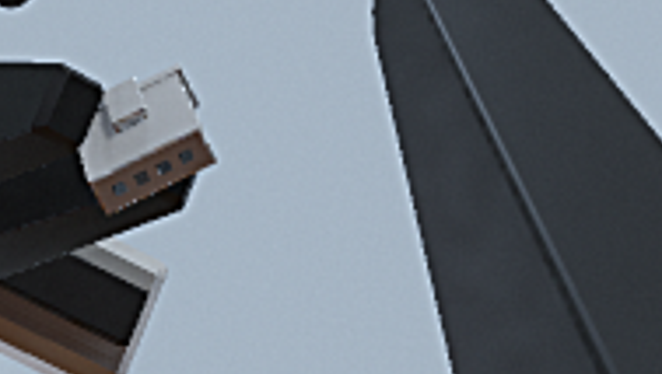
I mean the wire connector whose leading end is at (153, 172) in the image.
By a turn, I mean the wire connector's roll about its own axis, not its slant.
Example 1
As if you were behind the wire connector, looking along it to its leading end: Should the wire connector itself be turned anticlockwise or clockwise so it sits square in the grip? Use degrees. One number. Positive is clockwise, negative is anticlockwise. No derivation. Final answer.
31
